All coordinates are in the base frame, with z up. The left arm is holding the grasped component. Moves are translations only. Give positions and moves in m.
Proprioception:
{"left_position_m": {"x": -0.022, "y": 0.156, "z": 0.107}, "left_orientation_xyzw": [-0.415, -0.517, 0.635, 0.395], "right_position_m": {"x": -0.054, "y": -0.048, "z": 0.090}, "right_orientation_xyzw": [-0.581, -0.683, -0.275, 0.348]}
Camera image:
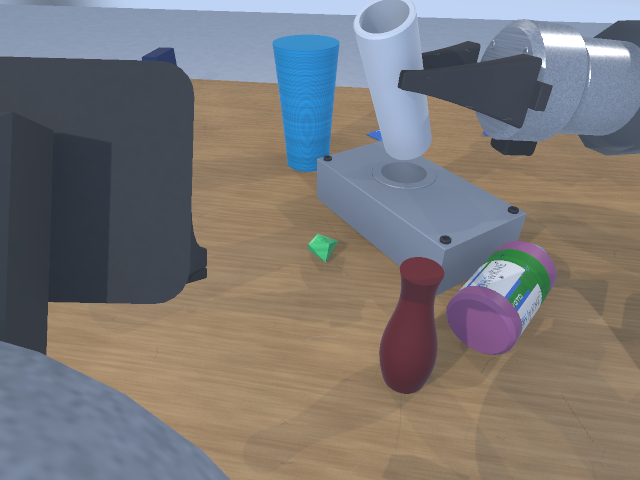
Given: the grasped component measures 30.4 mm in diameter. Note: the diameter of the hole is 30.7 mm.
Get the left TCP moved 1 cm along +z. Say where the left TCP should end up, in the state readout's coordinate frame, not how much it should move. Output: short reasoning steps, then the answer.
Now at {"x": -0.022, "y": 0.156, "z": 0.107}
Move by {"x": 0.000, "y": 0.000, "z": 0.010}
x: -0.022 + 0.000 = -0.022
y: 0.156 + 0.000 = 0.156
z: 0.107 + 0.010 = 0.117
So: {"x": -0.022, "y": 0.156, "z": 0.117}

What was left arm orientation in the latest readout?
[-0.415, -0.517, 0.635, 0.395]
